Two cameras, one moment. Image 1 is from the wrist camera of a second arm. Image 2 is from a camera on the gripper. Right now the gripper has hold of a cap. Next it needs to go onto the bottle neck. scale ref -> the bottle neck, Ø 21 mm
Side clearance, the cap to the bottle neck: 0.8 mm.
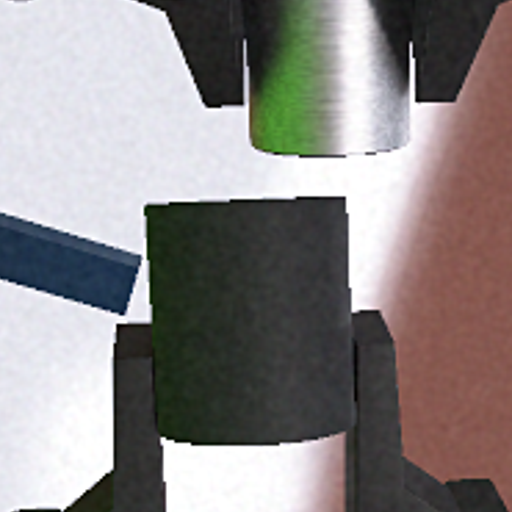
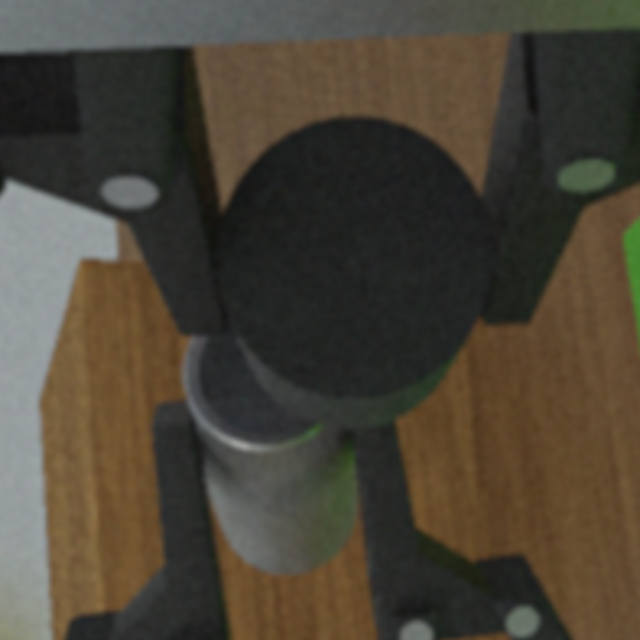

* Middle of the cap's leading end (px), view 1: (246, 199)
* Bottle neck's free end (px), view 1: (330, 143)
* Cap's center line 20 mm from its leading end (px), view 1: (253, 345)
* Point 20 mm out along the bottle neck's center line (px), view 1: (331, 290)
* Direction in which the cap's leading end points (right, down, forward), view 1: [-0.04, -0.99, -0.14]
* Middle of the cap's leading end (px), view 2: (350, 316)
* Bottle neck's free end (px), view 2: (264, 370)
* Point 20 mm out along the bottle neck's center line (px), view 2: (253, 306)
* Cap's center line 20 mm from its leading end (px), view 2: (352, 282)
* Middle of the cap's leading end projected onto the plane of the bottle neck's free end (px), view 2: (350, 340)
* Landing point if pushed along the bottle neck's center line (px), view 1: (243, 142)
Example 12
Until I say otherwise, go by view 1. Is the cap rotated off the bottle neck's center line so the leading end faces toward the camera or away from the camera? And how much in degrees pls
12 degrees away
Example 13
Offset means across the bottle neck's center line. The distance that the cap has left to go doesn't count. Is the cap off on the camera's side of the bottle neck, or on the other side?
the other side
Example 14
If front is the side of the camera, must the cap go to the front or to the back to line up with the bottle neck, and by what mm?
To the front, 3 mm.
